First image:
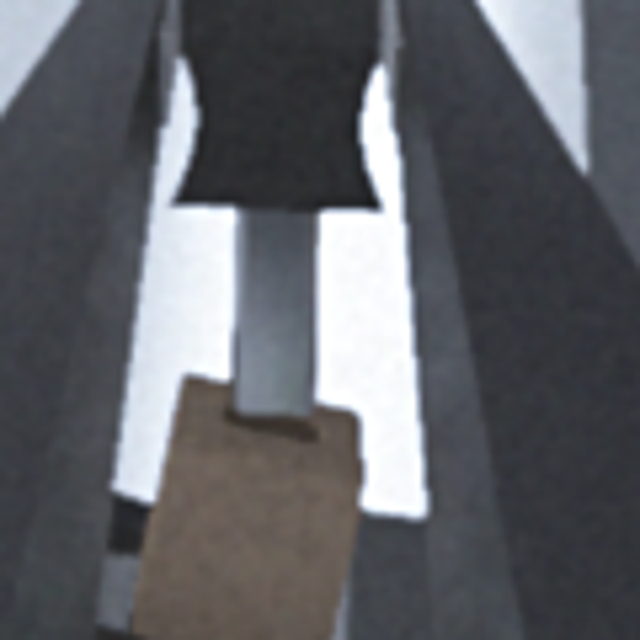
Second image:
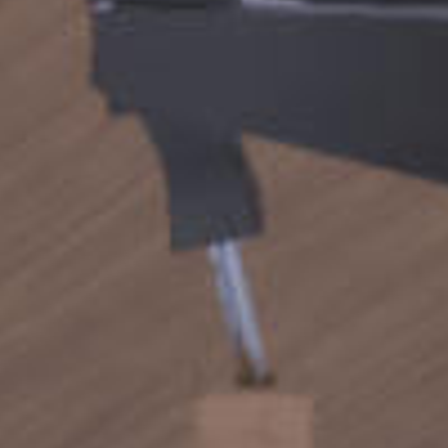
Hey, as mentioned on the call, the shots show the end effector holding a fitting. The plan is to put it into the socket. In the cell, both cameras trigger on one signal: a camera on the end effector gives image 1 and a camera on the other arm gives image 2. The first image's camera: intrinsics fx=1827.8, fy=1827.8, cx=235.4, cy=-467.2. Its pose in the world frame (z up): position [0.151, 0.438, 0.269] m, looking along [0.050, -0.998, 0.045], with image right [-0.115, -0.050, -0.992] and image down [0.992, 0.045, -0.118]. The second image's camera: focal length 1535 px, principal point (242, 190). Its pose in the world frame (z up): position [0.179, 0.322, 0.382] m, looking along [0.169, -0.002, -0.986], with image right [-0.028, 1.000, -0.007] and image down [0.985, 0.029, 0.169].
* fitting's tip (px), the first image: (273, 409)
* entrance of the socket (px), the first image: (271, 420)
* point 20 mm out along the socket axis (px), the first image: (335, 123)
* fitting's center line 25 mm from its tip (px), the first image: (282, 11)
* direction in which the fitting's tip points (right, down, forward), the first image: [-0.03, 0.98, -0.19]
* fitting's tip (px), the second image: (252, 369)
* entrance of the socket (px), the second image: (253, 378)
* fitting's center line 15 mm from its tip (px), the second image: (211, 189)
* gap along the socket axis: 1 mm
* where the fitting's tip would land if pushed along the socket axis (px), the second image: (252, 378)
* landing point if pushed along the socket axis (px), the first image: (271, 420)

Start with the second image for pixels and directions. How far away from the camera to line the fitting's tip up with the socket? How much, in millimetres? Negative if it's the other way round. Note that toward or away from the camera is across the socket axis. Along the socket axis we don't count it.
0

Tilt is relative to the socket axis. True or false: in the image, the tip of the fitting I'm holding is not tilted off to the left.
True

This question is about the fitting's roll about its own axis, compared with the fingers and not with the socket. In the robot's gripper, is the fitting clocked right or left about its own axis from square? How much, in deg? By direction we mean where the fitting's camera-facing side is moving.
0 deg

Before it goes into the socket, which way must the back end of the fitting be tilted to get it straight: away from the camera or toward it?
The back end must be tilted 11° away from the camera.

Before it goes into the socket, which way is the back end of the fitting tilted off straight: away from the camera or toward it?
The back end is tilted 11° toward the camera.

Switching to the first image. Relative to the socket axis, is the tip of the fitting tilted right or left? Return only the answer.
right

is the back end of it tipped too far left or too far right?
left
